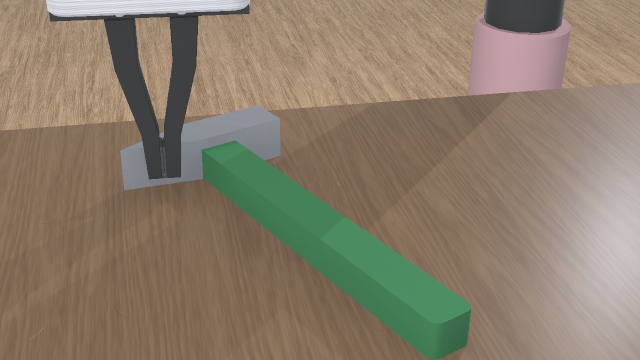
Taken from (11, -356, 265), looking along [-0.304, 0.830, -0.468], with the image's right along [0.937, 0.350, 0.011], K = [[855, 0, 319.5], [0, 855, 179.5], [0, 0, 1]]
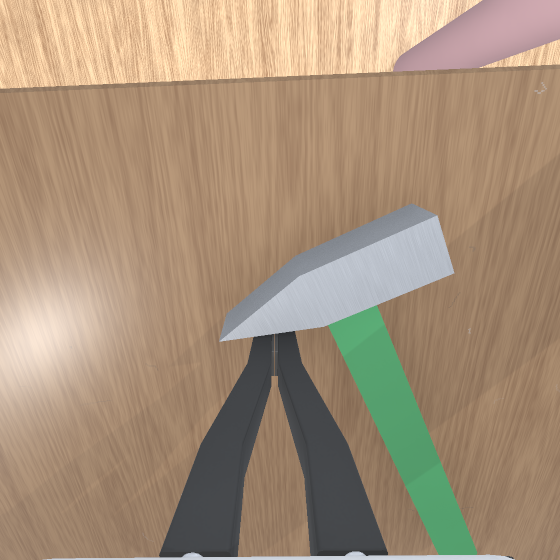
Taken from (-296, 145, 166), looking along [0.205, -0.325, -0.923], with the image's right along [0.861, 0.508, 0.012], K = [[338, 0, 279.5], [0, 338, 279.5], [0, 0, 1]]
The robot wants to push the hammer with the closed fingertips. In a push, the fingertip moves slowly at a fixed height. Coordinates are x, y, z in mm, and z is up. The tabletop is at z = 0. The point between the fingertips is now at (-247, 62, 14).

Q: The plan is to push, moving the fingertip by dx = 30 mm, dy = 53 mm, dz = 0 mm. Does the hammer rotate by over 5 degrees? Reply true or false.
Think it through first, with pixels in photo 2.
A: The push goes from (274, 338) to (381, 283).
In photo 2, it goes mostly right.
The center of mass is at (352, 300).
The push's line passes through the center of mass.
Pushing right, through the center of mass, slides it with almost no turn.
Answer: false

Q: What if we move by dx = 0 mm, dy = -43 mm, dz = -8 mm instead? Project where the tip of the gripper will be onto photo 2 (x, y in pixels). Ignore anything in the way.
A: (238, 384)

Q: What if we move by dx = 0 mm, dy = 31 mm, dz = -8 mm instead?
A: (304, 286)

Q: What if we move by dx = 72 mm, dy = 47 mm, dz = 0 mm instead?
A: (439, 330)

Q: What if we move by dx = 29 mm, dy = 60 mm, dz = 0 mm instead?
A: (389, 272)
